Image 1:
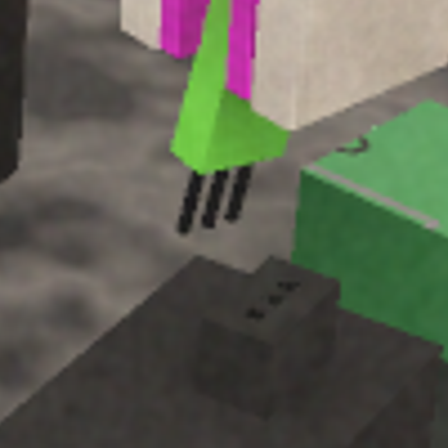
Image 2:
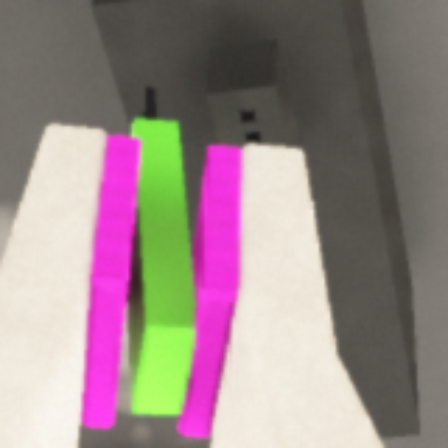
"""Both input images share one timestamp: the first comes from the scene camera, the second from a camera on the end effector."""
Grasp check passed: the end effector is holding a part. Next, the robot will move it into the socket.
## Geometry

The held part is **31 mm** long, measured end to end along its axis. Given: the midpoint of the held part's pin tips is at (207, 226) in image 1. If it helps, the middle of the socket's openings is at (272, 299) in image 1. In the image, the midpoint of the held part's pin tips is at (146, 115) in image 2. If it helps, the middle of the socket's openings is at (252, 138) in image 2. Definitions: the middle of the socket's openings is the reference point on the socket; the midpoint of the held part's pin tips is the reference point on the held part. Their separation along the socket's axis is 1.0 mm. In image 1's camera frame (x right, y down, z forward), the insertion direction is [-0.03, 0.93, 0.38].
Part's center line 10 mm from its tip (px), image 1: (236, 117)
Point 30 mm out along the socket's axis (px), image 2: (236, 407)
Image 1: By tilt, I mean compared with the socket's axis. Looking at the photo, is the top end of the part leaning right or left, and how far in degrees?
Right, 9°
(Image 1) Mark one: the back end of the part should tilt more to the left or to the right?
left
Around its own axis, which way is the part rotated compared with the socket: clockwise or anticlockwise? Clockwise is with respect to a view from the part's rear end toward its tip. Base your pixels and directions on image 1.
Clockwise
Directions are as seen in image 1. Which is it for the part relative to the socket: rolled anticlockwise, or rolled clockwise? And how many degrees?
Clockwise, 20 deg
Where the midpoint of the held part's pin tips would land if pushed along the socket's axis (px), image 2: (147, 108)
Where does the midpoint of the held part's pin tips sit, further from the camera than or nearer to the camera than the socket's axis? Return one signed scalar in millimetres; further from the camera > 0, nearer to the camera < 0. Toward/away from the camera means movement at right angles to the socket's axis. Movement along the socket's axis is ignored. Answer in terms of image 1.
+8.0
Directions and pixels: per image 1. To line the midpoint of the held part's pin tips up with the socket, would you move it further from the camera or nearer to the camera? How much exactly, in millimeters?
Nearer, 8.0 mm
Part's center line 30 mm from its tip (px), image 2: (163, 362)
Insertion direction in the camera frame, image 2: [0.08, -0.60, 0.80]
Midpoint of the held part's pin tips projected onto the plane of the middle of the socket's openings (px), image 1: (206, 236)
